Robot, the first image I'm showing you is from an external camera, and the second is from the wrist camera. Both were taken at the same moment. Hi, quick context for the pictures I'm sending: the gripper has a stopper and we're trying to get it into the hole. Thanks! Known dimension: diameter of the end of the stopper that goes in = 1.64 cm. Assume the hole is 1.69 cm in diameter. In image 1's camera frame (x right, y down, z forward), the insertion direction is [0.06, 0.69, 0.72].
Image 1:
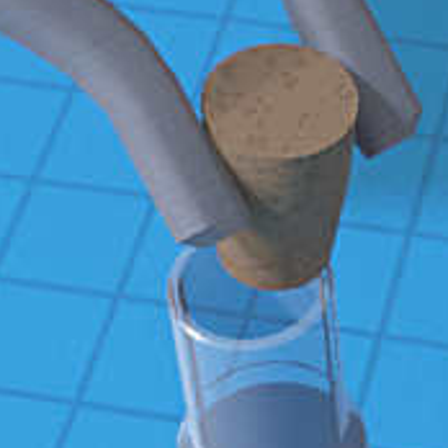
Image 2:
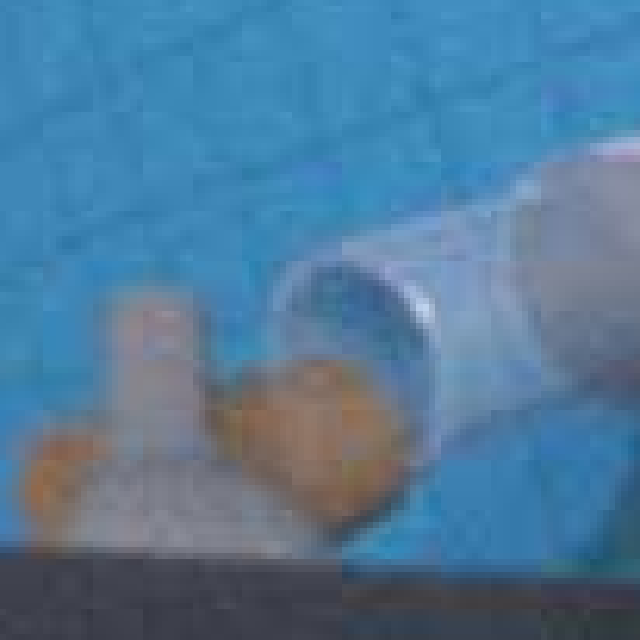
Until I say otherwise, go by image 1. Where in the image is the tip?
(274, 245)
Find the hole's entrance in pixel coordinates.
(250, 282)
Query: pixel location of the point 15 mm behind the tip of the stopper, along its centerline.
(277, 161)
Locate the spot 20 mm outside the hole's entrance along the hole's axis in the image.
(234, 167)
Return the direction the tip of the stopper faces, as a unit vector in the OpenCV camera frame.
[-0.05, 0.68, 0.73]
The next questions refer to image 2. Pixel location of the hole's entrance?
(354, 370)
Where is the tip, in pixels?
(352, 440)
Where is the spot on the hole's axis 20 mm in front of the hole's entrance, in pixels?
(160, 439)
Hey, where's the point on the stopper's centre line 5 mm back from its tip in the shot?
(303, 459)
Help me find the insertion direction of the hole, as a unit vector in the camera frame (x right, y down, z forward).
[0.76, -0.30, 0.57]
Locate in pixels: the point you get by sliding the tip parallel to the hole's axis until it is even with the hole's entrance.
(359, 437)
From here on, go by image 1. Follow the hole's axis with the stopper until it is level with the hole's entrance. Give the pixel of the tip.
(275, 250)
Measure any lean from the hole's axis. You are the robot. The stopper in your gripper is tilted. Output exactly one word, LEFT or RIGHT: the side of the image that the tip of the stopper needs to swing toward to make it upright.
RIGHT
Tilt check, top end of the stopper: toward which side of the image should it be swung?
Left
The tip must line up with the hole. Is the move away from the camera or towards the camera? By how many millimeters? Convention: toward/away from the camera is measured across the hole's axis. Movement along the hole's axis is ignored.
4 mm towards
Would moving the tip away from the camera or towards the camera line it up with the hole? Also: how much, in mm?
4 mm towards
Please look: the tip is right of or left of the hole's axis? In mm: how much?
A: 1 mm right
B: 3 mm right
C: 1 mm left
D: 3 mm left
B
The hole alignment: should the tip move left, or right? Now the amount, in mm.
3 mm left
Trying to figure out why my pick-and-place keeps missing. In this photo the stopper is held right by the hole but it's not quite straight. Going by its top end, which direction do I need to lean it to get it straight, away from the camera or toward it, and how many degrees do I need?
Away from the camera, 2°
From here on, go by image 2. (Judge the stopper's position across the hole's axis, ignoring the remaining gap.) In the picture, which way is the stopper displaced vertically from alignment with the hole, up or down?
Down
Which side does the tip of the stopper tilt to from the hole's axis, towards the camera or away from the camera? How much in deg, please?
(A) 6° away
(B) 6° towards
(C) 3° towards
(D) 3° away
B
